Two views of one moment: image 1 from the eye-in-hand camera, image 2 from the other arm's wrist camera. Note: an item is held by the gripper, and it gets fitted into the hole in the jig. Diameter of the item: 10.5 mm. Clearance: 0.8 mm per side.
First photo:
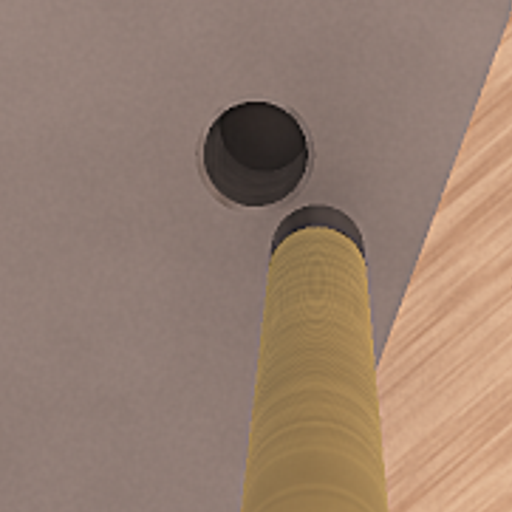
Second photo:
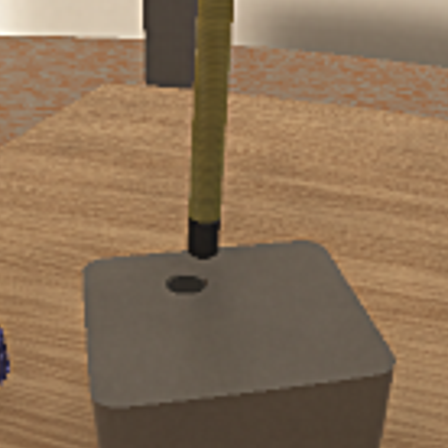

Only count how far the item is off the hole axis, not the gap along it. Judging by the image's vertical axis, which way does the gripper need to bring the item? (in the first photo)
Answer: Up
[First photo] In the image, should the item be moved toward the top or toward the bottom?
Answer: Top
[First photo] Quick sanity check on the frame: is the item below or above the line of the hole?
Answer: Below
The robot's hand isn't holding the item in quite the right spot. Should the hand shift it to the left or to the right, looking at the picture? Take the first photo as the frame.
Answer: It should shift it to the left.
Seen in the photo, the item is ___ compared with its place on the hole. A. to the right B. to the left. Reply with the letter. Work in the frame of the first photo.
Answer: A
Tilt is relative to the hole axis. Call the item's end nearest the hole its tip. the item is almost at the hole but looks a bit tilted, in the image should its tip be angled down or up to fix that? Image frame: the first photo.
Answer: its tip should be angled down.
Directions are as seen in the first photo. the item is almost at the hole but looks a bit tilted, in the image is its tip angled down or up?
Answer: its tip is angled up.
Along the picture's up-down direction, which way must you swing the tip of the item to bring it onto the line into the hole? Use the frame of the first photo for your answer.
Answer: Downward
